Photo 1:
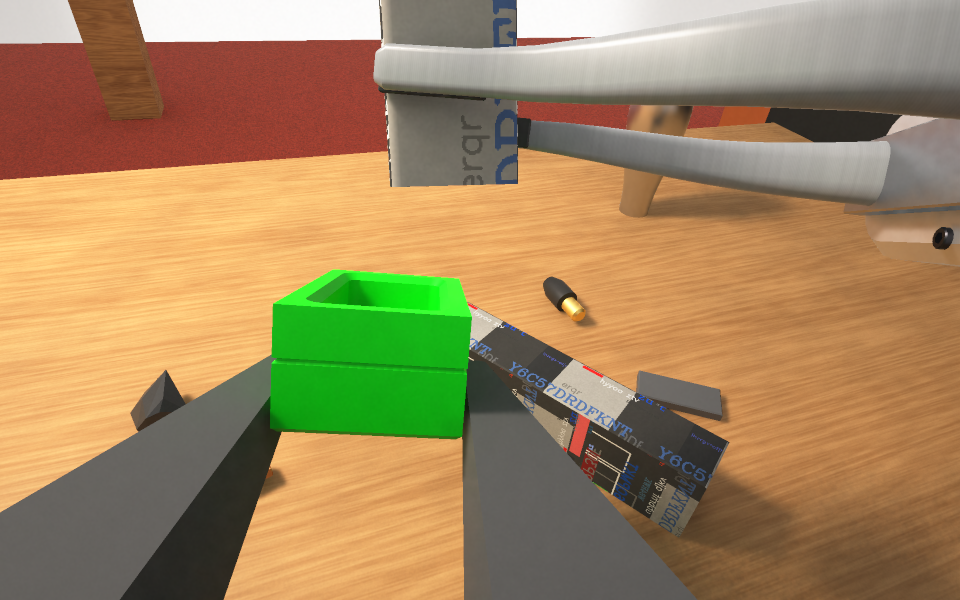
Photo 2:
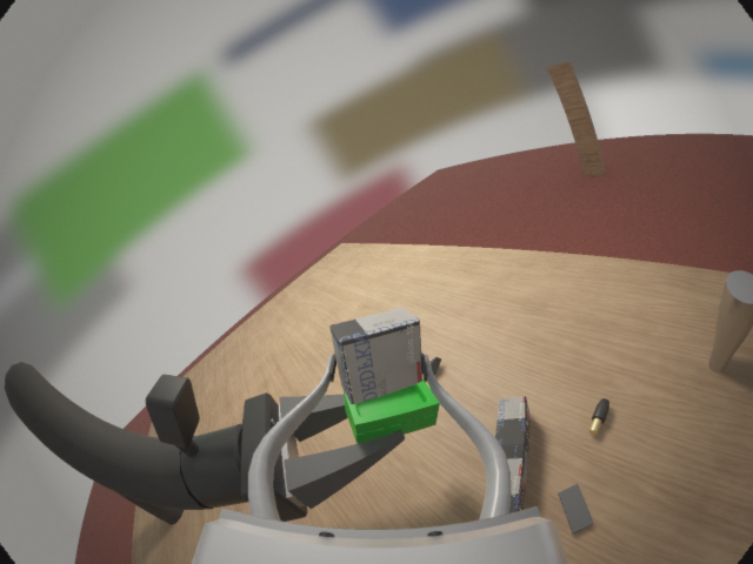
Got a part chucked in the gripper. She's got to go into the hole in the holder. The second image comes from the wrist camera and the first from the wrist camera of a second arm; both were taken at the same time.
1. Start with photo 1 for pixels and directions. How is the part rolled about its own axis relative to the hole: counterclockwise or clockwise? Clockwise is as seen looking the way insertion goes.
Counterclockwise
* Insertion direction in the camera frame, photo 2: [0.01, 0.93, 0.36]
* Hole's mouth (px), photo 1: (388, 288)
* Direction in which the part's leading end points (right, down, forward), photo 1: [0.02, 0.97, 0.23]
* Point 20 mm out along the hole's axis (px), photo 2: (390, 376)
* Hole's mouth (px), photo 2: (390, 396)
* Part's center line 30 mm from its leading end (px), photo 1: (440, 45)
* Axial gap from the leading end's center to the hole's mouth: 27.4 mm
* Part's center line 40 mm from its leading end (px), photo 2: (374, 329)
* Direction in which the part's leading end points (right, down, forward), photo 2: [0.11, 0.95, 0.28]
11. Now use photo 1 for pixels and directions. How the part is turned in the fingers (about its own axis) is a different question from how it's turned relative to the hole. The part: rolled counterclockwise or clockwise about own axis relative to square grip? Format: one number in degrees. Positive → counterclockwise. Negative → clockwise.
21
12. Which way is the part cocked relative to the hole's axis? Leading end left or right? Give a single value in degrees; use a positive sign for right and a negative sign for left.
7
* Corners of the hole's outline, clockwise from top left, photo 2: (352, 391), (414, 378), (428, 399), (361, 416)
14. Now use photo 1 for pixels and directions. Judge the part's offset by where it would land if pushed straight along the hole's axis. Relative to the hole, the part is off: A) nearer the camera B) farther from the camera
A
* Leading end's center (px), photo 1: (445, 183)
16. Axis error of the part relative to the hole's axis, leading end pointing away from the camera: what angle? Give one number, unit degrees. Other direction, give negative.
4
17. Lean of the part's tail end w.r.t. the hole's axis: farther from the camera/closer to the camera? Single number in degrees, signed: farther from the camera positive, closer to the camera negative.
-4
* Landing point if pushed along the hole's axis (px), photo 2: (381, 411)
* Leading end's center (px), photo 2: (381, 383)
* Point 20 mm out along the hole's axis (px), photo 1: (392, 210)
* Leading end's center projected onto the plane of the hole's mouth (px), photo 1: (437, 298)
